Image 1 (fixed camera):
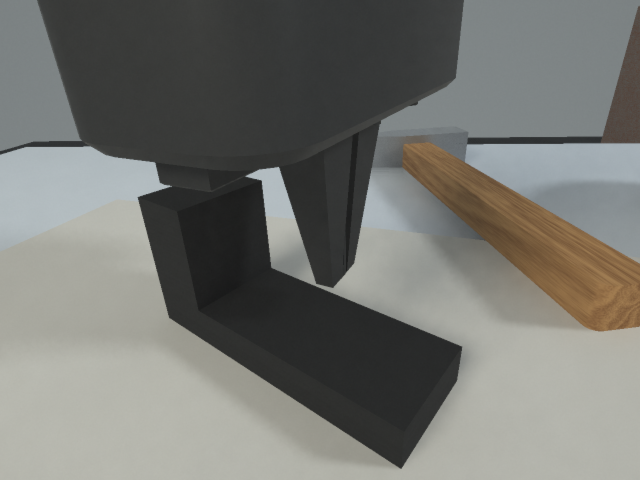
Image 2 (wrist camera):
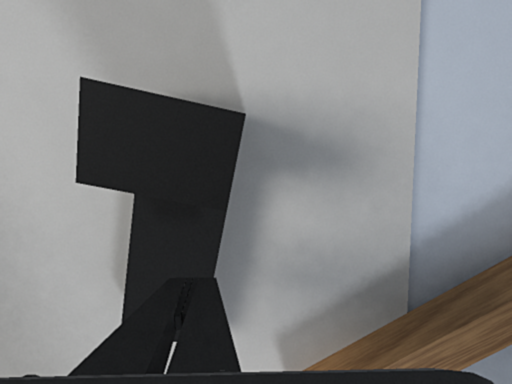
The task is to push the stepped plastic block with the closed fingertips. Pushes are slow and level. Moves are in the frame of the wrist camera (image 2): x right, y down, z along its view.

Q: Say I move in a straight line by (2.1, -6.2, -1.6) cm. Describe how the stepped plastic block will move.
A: It slides, and turns counterclockwise by about 10° (seen from above).

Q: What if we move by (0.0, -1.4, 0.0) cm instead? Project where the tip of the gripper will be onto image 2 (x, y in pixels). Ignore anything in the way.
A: (193, 248)

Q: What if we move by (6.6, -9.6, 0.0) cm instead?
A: (354, 48)

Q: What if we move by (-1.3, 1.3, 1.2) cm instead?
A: (172, 303)

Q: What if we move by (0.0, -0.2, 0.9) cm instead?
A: (198, 272)

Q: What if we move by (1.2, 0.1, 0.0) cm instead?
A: (223, 284)
